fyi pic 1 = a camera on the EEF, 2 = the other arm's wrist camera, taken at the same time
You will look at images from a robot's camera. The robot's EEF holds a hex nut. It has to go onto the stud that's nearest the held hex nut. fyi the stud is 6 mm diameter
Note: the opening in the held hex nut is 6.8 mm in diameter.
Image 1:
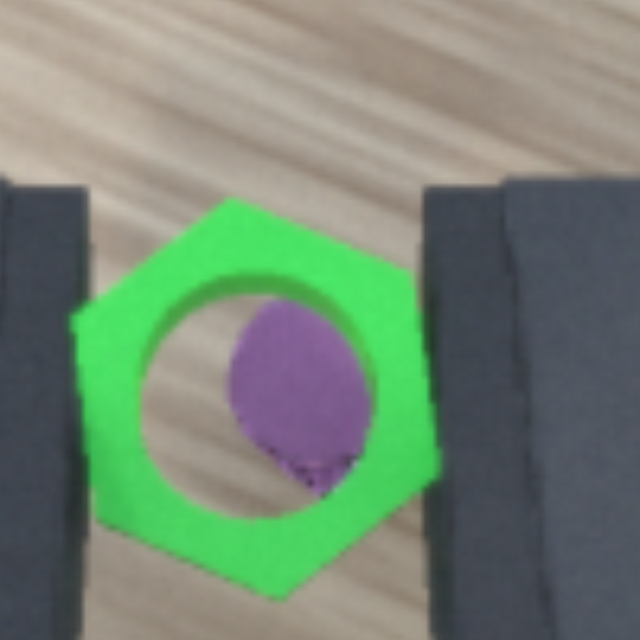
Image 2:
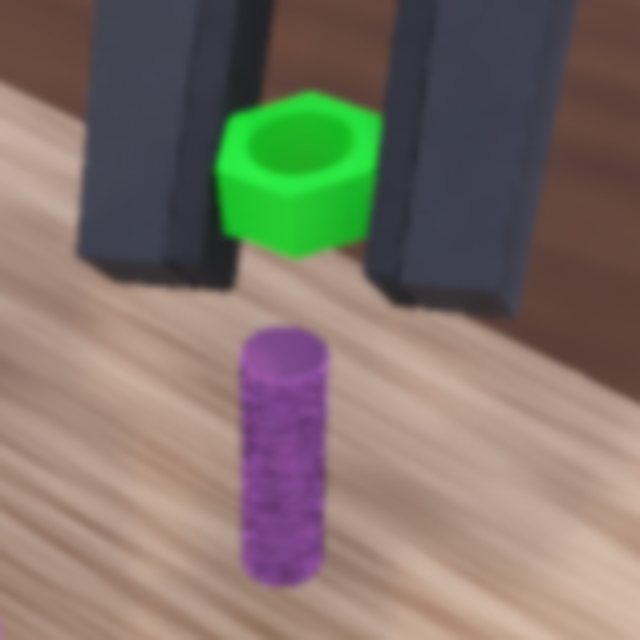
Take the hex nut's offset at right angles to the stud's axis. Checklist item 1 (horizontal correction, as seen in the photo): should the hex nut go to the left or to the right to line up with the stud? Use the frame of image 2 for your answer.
Left

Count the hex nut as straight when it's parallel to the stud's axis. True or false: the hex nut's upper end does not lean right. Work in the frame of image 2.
true

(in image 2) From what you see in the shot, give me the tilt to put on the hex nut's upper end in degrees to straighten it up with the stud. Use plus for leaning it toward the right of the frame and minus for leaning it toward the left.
6°

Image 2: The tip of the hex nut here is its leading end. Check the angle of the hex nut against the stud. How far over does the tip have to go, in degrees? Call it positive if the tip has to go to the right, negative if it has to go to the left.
-6°

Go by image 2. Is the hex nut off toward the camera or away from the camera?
away from the camera

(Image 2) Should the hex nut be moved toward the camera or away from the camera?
toward the camera
